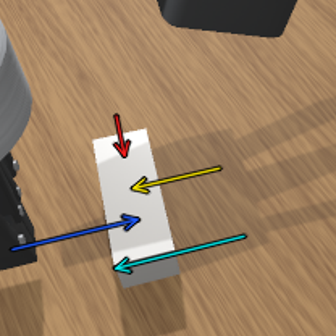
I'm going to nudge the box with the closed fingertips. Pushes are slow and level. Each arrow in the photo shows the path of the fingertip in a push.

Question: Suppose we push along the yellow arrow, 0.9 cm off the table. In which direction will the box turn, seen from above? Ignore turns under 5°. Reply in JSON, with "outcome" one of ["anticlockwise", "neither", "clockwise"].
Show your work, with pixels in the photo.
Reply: The push goes from (219, 168) to (133, 188).
In the photo, it goes mostly left.
The center of mass is at (135, 204).
The push's line passes above the center of mass.
Pushing left, above the center of mass, turns it counterclockwise.
Answer: {"outcome": "anticlockwise"}
